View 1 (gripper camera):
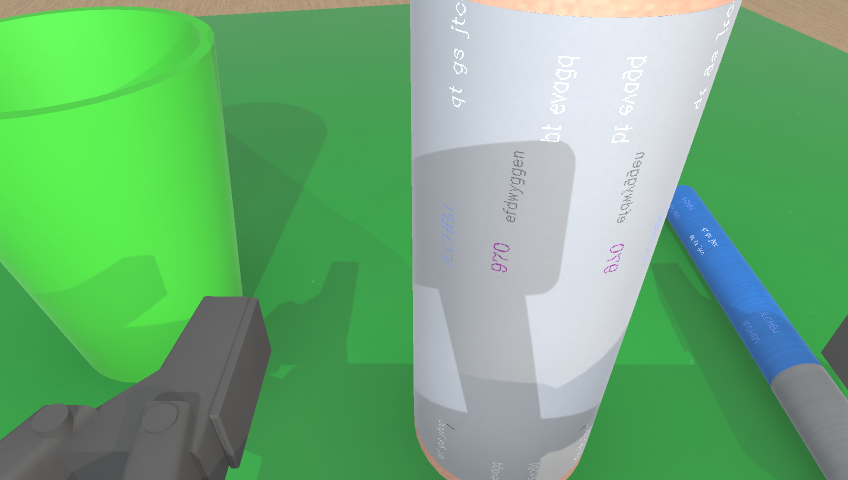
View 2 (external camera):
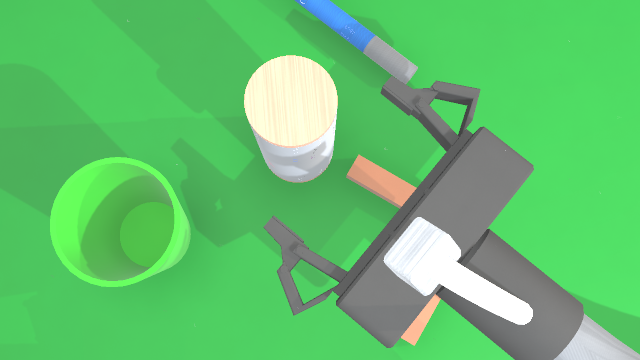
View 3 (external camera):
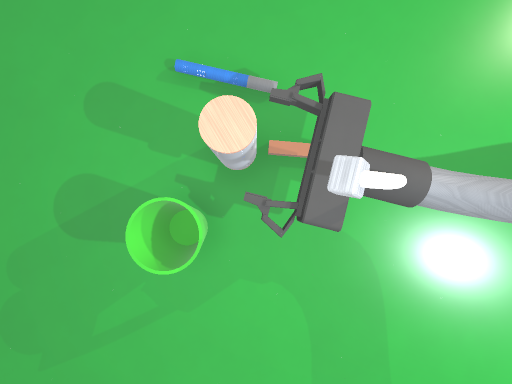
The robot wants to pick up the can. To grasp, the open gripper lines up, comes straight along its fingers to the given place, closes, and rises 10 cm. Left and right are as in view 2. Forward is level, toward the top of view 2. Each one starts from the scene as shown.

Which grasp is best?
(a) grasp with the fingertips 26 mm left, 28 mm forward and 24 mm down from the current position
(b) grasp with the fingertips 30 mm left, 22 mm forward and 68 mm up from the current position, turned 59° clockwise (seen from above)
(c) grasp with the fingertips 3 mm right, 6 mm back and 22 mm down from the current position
(a)

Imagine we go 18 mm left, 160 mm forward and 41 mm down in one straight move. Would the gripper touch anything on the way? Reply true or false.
true

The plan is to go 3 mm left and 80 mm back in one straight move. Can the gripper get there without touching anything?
Yes.

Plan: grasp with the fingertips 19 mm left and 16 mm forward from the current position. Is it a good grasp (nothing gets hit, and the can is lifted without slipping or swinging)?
Yes

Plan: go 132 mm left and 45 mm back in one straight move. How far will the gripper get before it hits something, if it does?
About 36 mm

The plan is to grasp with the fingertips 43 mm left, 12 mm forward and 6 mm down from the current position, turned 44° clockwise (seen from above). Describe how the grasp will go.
A finger hits the cup on the way in.

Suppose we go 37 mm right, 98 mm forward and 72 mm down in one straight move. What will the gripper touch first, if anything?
The can
